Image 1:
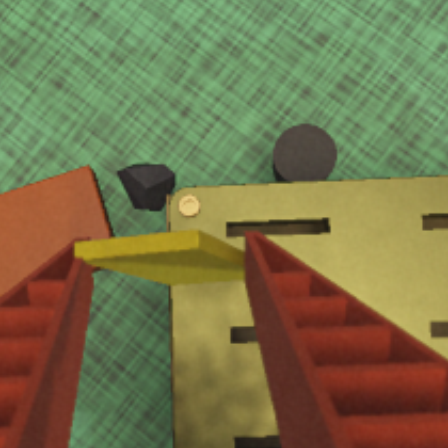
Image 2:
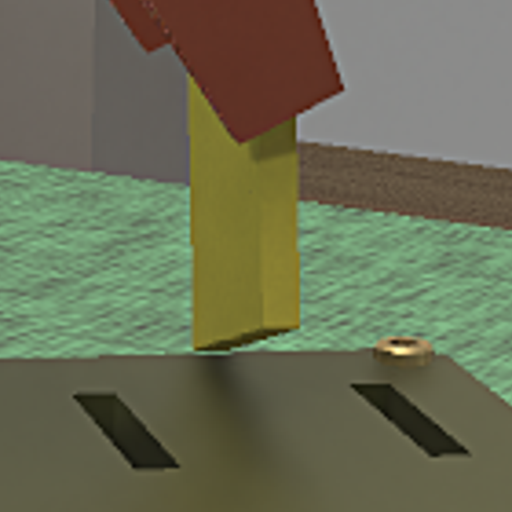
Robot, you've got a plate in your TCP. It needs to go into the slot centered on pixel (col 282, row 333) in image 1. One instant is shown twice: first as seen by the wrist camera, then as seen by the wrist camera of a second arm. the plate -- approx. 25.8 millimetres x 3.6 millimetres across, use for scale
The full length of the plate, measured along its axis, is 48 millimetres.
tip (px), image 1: (219, 274)
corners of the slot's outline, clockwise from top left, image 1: (229, 326), (335, 323), (336, 340), (230, 343)
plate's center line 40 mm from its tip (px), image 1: (152, 251)
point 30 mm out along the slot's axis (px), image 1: (294, 331)
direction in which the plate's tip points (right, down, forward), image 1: [0.40, 0.15, 0.90]
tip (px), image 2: (244, 340)
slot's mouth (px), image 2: (124, 429)
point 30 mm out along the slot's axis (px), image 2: (132, 110)
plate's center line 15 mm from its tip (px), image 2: (242, 189)
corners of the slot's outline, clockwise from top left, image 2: (70, 394), (115, 392), (182, 468), (135, 470)
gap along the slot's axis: 4.3 mm
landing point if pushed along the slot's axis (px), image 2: (243, 382)
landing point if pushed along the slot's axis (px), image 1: (219, 276)

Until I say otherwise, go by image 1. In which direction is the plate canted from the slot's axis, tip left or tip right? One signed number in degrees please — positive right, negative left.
18.9

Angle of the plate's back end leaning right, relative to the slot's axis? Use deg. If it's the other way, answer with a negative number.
-18.9

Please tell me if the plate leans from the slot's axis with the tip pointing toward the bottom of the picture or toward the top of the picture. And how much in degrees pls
down, 1.6 deg

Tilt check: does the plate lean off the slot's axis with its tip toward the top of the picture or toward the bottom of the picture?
down

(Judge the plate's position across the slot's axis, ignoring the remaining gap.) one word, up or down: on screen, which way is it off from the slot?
up

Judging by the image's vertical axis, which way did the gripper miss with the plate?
Up

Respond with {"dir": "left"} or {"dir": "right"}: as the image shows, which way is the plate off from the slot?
{"dir": "left"}

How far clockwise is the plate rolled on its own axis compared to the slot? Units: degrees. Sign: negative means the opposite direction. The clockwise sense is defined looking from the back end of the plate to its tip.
-0.5

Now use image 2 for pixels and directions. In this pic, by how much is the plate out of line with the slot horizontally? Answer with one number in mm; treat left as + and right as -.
-10.7 mm

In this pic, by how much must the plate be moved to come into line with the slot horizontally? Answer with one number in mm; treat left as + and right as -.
+10.7 mm
